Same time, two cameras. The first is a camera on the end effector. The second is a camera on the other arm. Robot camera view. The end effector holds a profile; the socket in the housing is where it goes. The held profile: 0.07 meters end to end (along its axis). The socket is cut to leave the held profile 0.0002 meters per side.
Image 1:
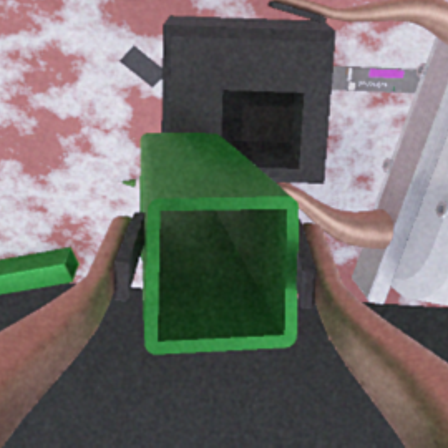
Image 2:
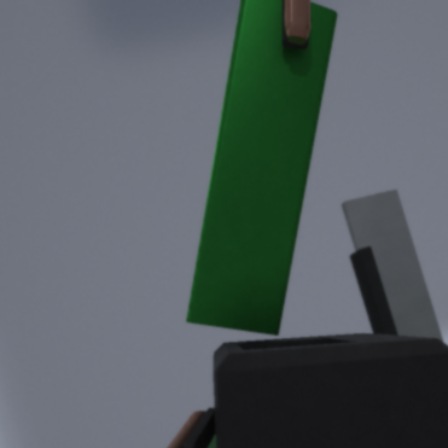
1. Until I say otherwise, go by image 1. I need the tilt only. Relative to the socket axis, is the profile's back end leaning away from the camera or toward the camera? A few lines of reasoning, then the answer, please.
If it were straight, the profile would be seen about 23° from end-on
It's seen about 12° from end-on
Its back end leans 23 - 12 = 11° toward the camera, so its tip points away from the camera
So: toward

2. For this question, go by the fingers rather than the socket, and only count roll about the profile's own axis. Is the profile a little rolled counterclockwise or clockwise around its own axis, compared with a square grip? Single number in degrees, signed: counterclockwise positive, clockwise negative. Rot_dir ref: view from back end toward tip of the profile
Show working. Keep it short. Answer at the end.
Across its tip, its midline runs from [139, 173] to [219, 172]
Square in the fingers, that would run from [139, 172] to [219, 173]
So it's rolled about 1° counterclockwise
So: 1

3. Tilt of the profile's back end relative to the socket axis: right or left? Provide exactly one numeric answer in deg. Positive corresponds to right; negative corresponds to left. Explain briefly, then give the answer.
Tip at [180, 173]
50 mm back along its center line: [204, 230]
If it were straight, that would be at [156, 291]
The difference has a component of 47.0 px right
At about 6.07 px/mm, that's 47.0 / 6.07 = 7.7 mm
Its back end leans asin(7.7 / 50) = 9° that way, so its tip points left
So: 9

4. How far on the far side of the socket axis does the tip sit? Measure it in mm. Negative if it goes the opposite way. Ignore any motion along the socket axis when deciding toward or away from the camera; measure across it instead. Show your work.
Image 1: tip at [180, 173], socket at [261, 130]
Image 2: tip at [232, 322], socket at [292, 343]
Let g be the gap along the axis, d the offset away from image 1's camera, and s the offset to the right in image 1
s ≈ -20.2 mm
In image 1 it looks 7.0 mm out along the axis: 0.32 g + 0.93 d + 0.2 s = 7.0
In image 2 it looks 5.8 mm out along the axis: 1.0 g - 0.01 d - 0.06 s = 5.8
Solving: g = 4.7 mm, d = 10.3 mm
So: 10.3
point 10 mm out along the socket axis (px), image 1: [264, 143]
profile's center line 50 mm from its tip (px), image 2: [270, 109]
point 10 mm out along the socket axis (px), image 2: [289, 292]
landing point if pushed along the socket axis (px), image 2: [233, 342]
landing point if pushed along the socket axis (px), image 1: [181, 165]

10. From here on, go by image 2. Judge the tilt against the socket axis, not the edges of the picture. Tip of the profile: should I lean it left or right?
Right.

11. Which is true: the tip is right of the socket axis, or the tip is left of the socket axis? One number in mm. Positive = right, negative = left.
-12.4

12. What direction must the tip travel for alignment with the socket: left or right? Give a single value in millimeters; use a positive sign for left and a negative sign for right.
-12.4
